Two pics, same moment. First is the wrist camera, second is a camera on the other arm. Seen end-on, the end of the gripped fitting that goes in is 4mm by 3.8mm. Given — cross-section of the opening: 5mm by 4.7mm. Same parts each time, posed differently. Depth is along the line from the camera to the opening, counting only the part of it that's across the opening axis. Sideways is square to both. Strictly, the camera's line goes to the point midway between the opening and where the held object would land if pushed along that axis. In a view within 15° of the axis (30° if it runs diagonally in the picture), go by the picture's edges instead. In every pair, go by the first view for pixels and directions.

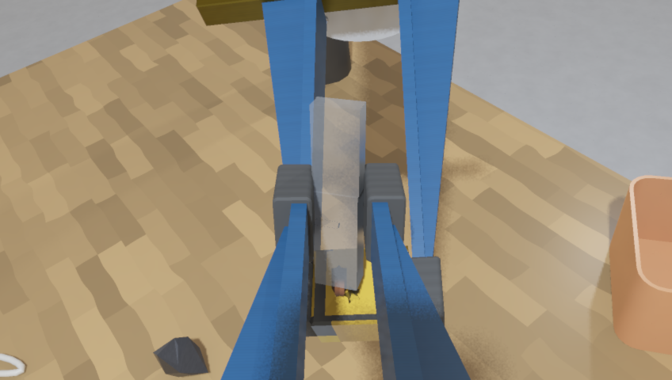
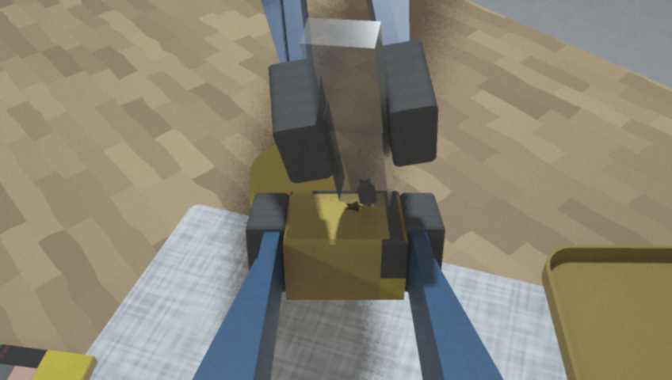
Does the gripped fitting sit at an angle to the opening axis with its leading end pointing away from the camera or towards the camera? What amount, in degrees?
towards, 25°
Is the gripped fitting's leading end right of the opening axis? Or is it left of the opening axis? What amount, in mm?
left, 3.0 mm
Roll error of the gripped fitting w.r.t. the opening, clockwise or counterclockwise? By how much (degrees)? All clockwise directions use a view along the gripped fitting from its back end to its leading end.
clockwise, 13°
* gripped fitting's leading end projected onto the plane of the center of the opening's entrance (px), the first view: [340, 295]

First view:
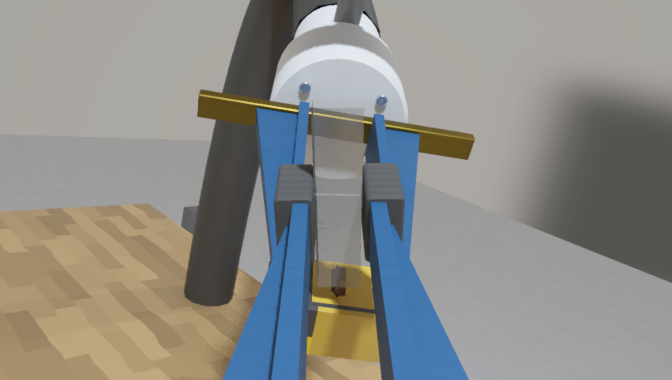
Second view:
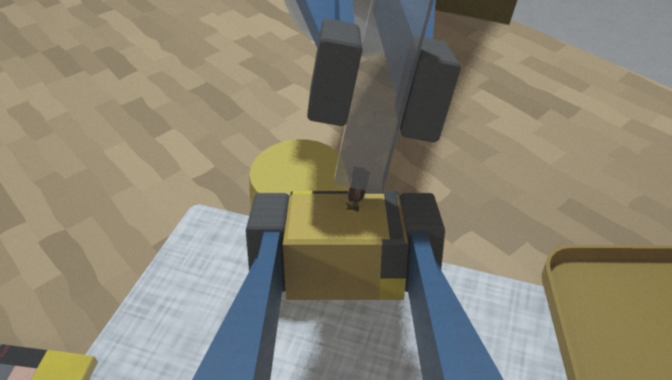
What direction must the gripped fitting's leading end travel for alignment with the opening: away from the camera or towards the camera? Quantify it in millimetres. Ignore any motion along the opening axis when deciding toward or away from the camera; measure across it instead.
away, 1.7 mm
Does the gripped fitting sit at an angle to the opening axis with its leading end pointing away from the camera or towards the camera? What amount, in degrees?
away, 2°
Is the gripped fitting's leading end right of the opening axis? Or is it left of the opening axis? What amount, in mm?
right, 0.3 mm
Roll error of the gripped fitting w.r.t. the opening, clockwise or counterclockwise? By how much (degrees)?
clockwise, 3°
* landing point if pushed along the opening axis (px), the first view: [338, 295]

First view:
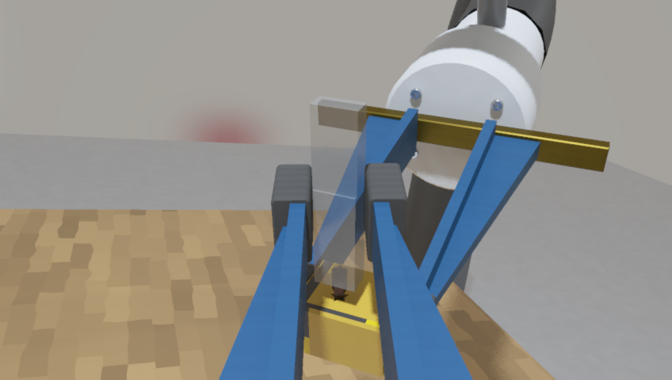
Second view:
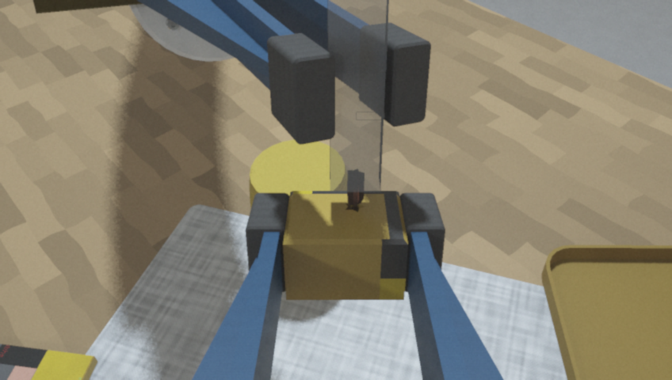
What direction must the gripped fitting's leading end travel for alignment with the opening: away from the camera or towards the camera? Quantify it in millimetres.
0.0 mm
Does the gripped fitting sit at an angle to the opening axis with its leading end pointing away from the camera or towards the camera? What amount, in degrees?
0°
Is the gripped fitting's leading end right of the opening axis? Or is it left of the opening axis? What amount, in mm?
left, 0.1 mm
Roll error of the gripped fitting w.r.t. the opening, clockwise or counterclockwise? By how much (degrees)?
0°
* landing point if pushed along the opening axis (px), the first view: [339, 296]

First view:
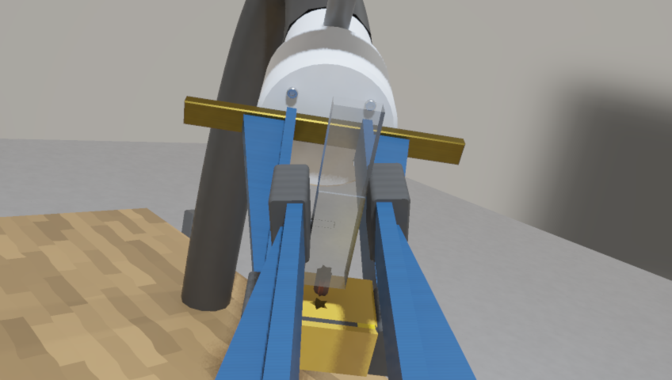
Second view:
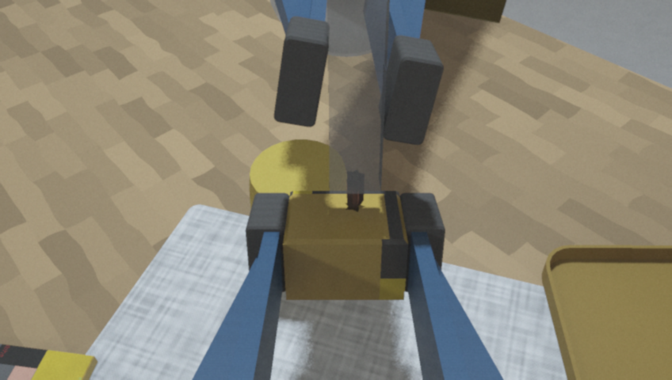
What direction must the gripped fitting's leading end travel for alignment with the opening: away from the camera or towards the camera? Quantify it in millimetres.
towards, 2.1 mm
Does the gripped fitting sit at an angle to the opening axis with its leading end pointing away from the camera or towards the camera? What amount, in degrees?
0°
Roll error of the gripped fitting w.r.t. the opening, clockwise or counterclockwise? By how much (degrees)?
counterclockwise, 1°
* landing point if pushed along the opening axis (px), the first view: [319, 298]

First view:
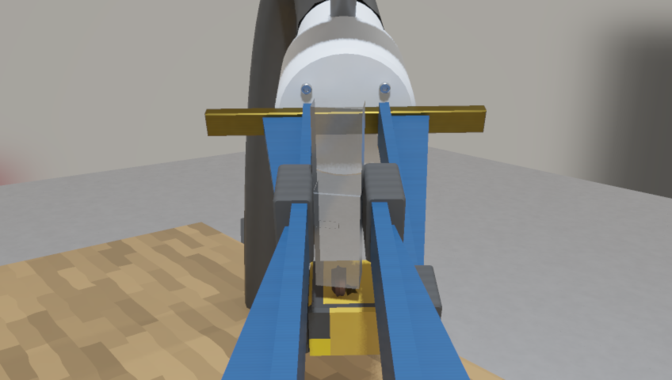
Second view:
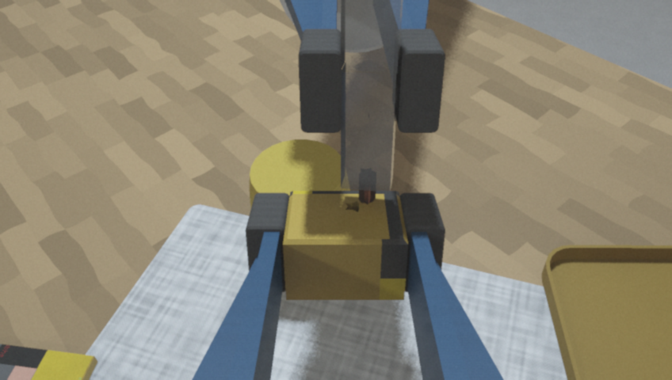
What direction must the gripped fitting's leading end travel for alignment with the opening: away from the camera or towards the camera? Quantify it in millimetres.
away, 1.9 mm
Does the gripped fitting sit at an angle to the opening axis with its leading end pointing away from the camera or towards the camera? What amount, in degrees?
0°
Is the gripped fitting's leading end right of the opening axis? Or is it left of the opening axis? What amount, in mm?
left, 2.9 mm
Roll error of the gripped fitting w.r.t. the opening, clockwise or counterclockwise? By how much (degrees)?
clockwise, 10°
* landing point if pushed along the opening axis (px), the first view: [339, 294]
